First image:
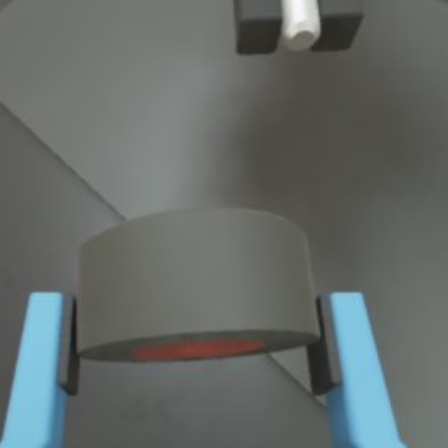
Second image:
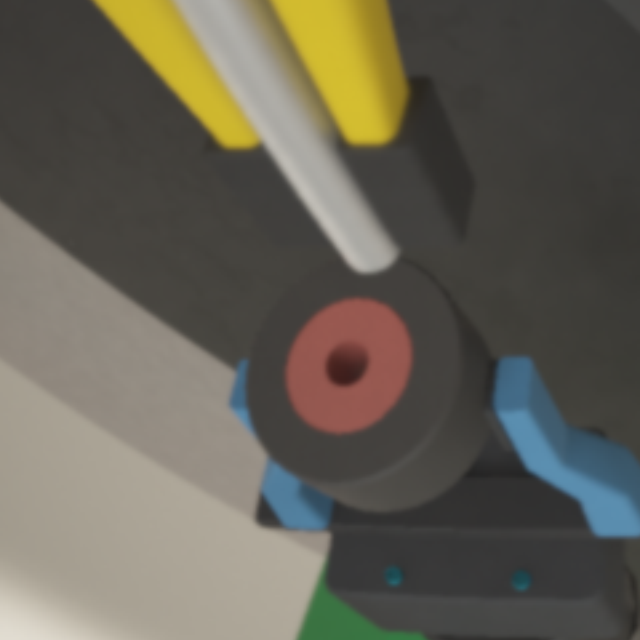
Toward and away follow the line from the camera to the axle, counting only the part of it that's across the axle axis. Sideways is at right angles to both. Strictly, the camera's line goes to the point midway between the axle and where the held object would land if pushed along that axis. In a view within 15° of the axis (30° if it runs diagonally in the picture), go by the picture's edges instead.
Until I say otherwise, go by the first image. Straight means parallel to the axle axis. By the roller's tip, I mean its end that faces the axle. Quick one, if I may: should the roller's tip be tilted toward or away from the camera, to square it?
Away

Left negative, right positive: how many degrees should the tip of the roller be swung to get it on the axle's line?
3°

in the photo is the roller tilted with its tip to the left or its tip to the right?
left

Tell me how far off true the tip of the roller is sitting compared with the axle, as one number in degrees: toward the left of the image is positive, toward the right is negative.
3°

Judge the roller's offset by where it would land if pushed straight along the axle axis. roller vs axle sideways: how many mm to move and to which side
27.3 mm, right

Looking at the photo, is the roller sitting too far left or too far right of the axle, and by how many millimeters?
Too far left, 27.3 mm
